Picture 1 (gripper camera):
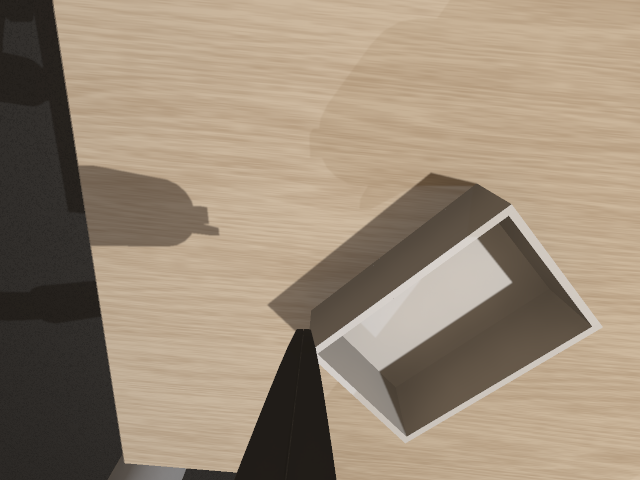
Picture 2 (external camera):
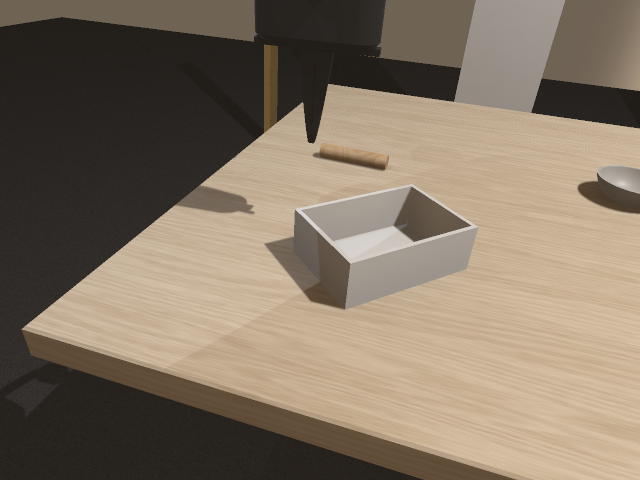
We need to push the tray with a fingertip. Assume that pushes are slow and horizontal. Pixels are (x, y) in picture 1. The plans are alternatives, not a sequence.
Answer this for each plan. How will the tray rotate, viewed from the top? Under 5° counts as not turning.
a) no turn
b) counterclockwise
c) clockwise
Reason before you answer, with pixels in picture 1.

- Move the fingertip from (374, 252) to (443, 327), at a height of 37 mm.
Center of mass: (437, 312)
The line of the push goes through the center of mass.
That leaves almost no lever to turn it.
Answer: a

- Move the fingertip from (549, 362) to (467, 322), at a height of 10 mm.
Center of mass: (437, 312)
The line of the push goes through the center of mass.
That leaves almost no lever to turn it.
Answer: a

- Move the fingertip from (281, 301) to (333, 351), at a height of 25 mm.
Center of mass: (437, 312)
Looking along the push, its line passes 63 mm right of the center of mass.
Pushing on the right turns it counterclockwise.
Answer: b
